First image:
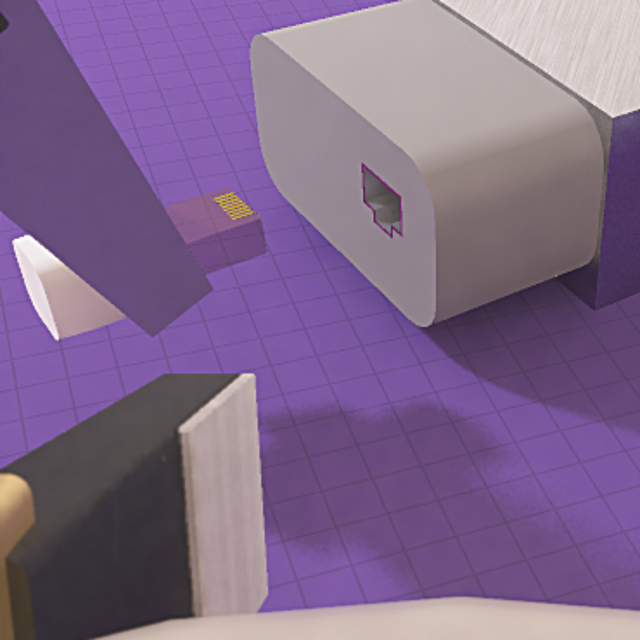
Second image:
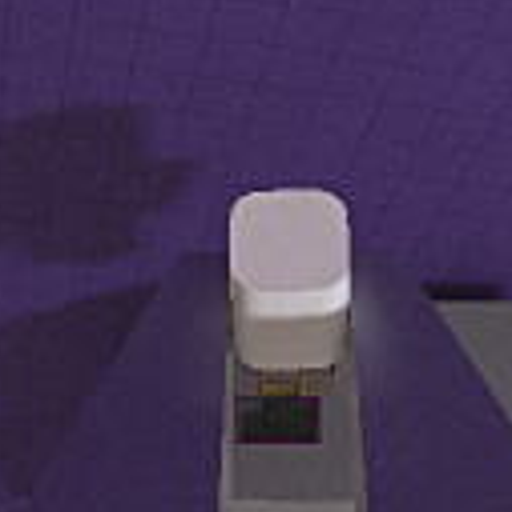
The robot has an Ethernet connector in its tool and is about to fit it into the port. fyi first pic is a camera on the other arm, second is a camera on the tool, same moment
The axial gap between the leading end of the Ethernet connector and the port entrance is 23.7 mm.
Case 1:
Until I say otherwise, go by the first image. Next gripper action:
Move the Ethernet connector 3.5 mm toward the bottom of the picture. Then push it straight in.
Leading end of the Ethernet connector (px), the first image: [249, 219]
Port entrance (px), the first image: [381, 199]
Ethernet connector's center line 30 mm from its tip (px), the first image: [66, 280]
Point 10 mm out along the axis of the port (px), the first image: [330, 216]
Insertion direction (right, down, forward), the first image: [0.80, -0.36, 0.48]
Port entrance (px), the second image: [278, 419]
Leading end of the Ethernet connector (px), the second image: [288, 373]
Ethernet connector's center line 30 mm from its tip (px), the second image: [289, 260]
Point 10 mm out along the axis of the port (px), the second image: [277, 393]
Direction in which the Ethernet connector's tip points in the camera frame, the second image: [0.04, 0.50, 0.86]
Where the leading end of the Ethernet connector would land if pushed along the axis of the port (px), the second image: [289, 437]
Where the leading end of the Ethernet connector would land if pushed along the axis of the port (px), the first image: [376, 179]
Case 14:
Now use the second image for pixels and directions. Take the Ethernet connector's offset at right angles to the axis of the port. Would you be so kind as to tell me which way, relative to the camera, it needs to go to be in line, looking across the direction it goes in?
Away from the camera
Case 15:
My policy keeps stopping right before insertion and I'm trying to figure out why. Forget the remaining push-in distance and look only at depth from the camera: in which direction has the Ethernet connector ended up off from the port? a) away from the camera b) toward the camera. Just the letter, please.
b
